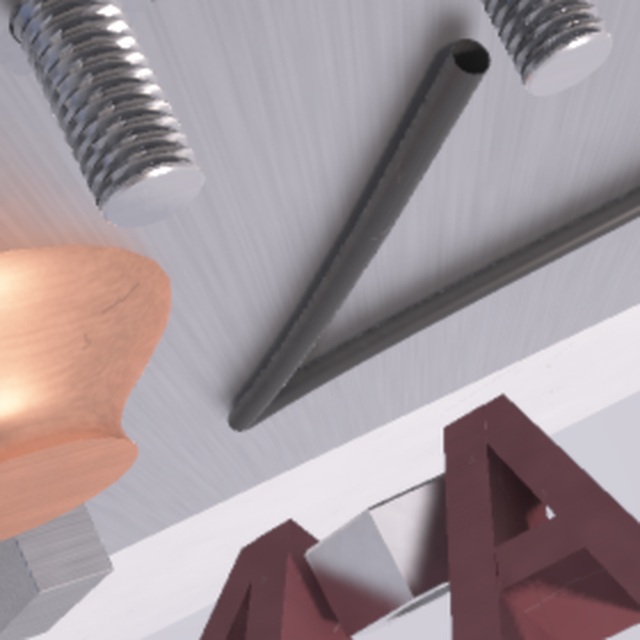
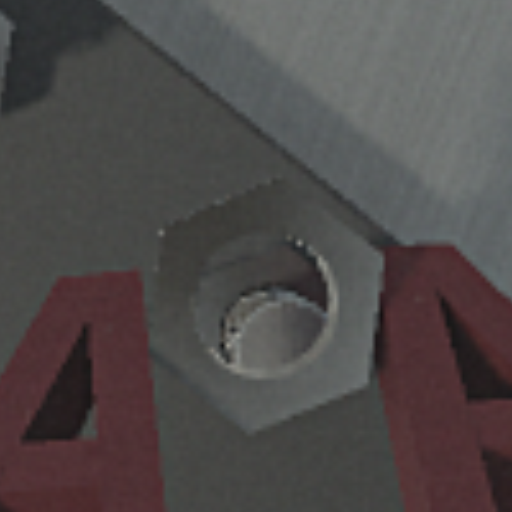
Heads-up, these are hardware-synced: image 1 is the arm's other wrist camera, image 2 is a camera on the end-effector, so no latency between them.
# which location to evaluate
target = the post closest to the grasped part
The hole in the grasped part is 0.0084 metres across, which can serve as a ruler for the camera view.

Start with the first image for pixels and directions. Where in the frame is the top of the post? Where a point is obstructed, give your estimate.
(155, 199)
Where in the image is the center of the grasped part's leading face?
(394, 509)
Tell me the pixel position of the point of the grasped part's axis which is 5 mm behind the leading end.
(427, 571)
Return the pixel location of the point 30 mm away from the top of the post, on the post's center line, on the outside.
(338, 579)
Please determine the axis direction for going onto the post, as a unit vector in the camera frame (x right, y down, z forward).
[-0.44, -0.89, 0.10]
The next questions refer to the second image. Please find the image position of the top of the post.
(289, 352)
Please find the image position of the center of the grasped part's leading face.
(260, 300)
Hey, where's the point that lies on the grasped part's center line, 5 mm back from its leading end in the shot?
(264, 303)
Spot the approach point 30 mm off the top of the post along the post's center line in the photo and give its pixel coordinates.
(331, 393)
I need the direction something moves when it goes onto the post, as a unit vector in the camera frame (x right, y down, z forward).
[-0.03, 0.06, 1.00]
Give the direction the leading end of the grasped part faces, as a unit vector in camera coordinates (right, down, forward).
[0.00, 0.07, 1.00]
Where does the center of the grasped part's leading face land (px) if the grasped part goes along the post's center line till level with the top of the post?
(233, 279)
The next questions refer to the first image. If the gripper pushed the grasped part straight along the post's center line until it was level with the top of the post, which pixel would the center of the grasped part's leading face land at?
(236, 184)
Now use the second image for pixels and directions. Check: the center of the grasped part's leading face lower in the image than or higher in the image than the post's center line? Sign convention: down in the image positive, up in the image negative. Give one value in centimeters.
-0.5
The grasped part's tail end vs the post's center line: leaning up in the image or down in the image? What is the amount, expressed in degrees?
1 degree up
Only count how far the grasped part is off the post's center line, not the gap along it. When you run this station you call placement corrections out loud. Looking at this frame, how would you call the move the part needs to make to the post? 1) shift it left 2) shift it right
2
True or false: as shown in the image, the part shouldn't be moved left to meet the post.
True
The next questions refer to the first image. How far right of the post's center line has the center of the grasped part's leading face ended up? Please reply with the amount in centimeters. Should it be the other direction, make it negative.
0.6
